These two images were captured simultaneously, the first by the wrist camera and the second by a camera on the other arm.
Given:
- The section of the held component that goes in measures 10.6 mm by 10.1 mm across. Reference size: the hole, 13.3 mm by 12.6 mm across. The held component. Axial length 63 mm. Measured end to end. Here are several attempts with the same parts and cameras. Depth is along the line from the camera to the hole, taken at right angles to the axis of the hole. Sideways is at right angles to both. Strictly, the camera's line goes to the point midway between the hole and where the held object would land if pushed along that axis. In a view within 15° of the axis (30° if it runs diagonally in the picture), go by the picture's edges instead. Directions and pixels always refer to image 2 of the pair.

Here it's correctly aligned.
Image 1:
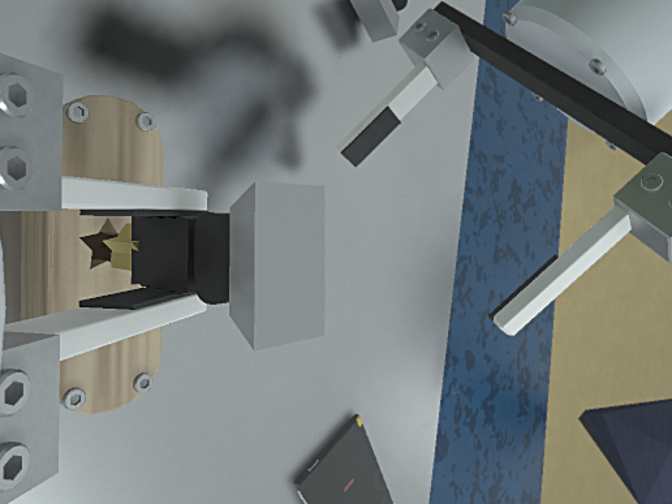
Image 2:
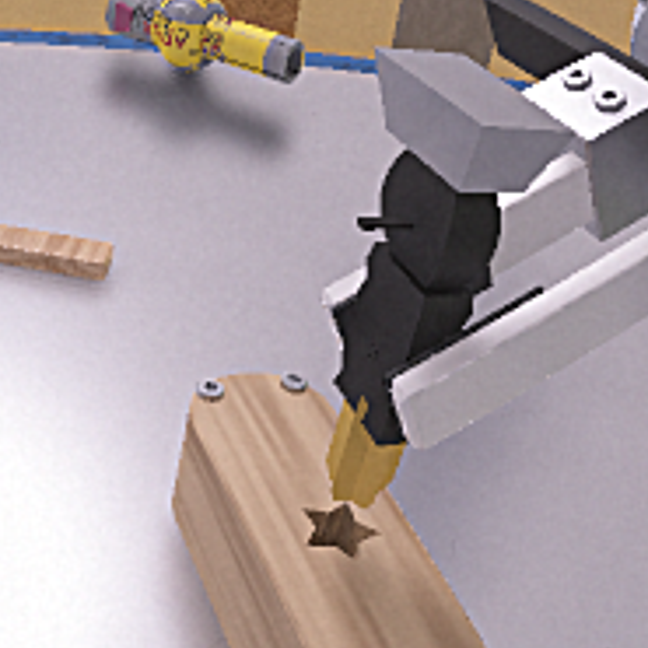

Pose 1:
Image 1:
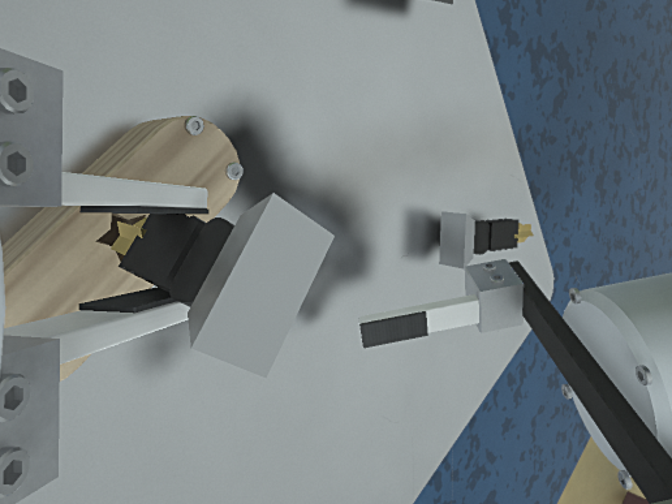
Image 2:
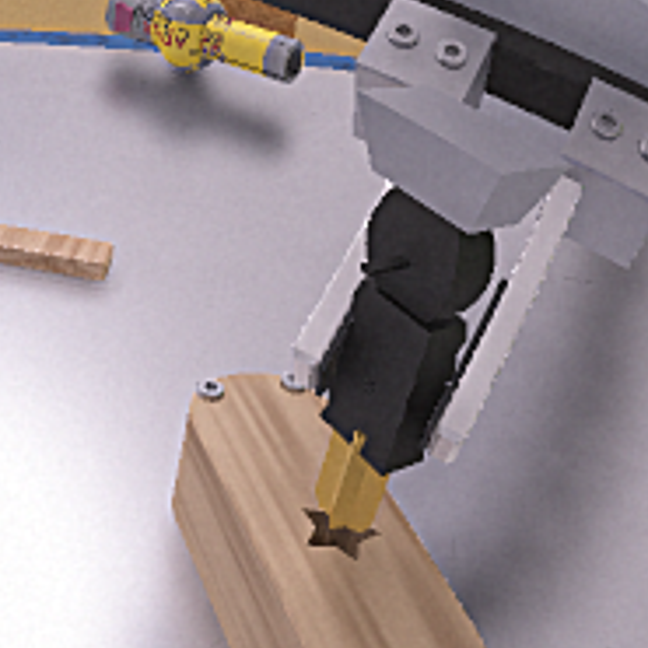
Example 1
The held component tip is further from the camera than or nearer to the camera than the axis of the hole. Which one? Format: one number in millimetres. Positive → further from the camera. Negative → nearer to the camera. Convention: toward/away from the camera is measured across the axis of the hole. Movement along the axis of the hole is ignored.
0.0

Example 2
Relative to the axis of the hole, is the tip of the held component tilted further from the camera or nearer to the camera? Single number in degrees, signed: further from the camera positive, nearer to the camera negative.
-1

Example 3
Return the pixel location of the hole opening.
[339, 529]

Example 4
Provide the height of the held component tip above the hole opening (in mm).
2.9

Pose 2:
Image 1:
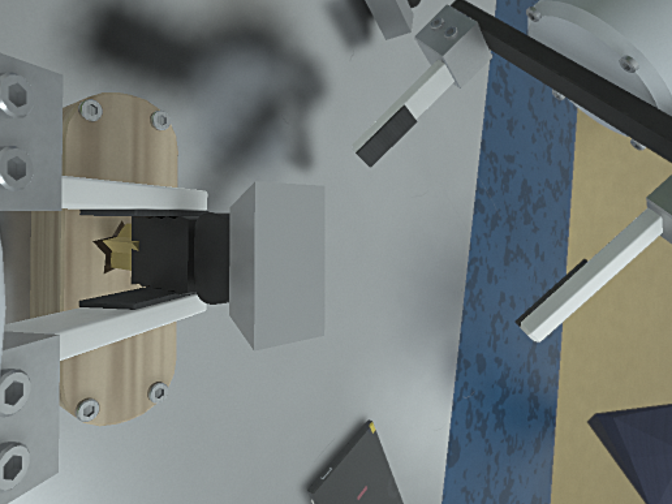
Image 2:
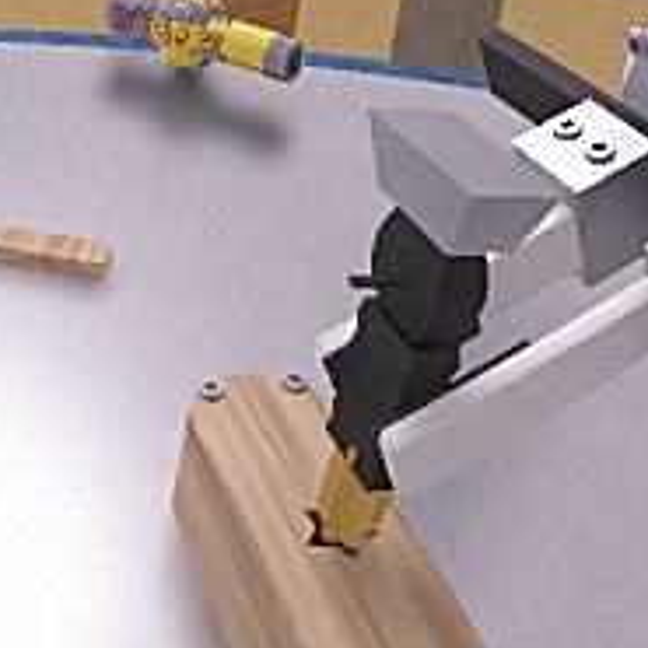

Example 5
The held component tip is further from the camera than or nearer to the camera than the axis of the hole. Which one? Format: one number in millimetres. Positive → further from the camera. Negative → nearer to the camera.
-0.4

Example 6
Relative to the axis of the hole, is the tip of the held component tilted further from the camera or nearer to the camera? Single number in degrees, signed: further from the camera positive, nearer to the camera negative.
0

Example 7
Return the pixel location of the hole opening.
[339, 529]

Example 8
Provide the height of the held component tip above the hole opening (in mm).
0.2

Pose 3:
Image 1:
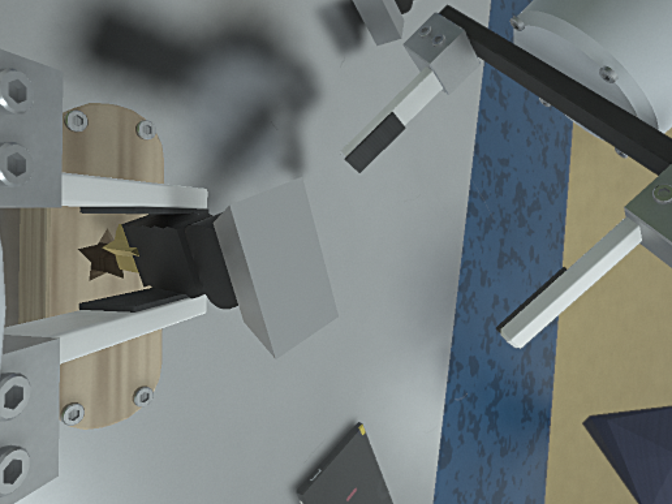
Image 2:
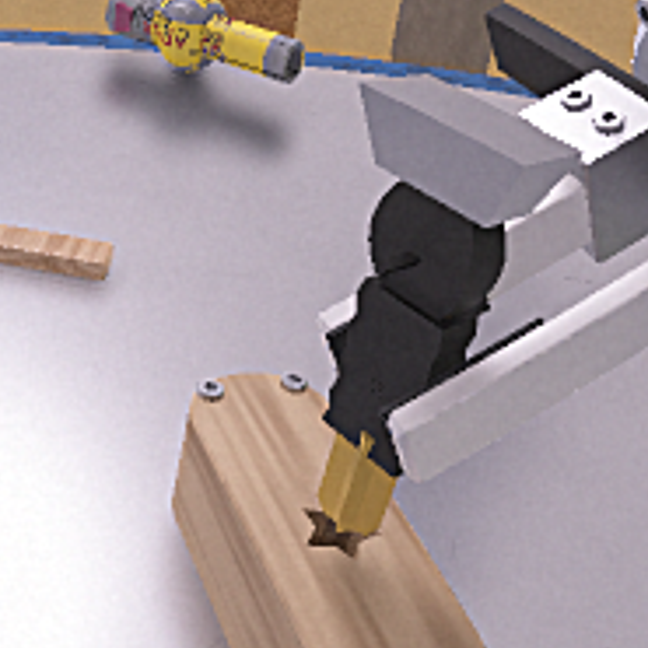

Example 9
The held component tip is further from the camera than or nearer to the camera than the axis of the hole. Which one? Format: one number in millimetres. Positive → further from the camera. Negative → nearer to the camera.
-3.2

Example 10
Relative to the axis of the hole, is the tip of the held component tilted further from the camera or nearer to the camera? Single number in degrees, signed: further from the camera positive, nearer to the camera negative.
-1

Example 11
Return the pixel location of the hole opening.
[339, 529]

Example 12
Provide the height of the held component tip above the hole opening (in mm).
5.4
